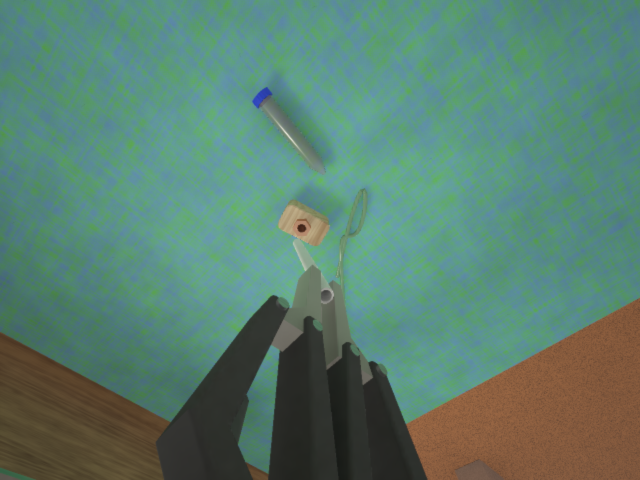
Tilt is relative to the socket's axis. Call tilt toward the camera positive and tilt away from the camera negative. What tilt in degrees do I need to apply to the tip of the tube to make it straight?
+14°
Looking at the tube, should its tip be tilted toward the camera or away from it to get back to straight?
toward
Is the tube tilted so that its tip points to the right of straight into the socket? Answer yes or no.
no
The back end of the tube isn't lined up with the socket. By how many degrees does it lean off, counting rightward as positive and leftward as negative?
+8°
